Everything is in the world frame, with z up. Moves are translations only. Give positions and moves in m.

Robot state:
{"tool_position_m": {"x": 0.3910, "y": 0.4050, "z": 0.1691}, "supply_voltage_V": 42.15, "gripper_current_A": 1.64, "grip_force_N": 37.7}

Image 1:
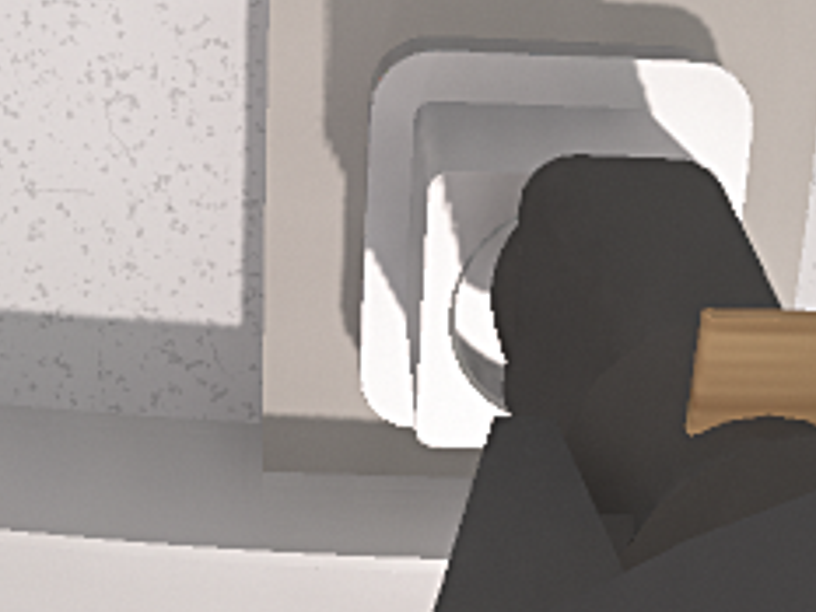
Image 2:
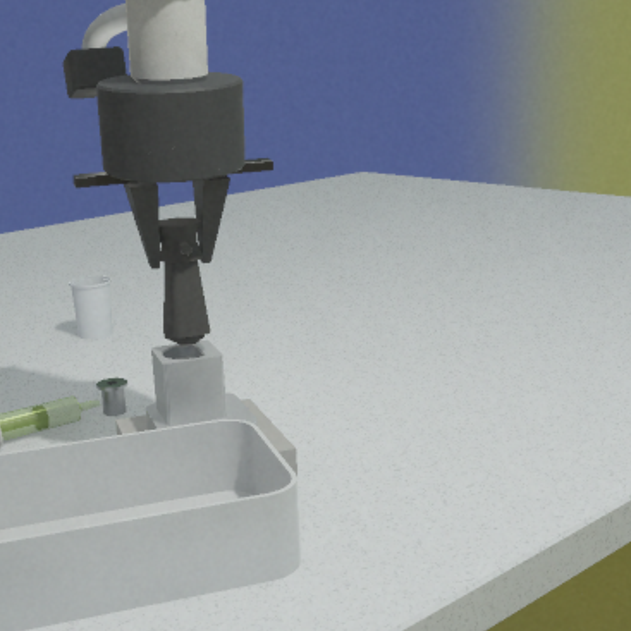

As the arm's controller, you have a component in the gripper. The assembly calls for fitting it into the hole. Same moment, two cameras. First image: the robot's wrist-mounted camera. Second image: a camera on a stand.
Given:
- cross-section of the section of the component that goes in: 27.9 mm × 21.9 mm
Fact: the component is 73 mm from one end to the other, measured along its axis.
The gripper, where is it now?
{"x": 0.3910, "y": 0.4050, "z": 0.1691}
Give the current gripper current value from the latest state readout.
1.64 A
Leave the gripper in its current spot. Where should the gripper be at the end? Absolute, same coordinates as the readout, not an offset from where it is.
{"x": 0.3910, "y": 0.4050, "z": 0.1691}
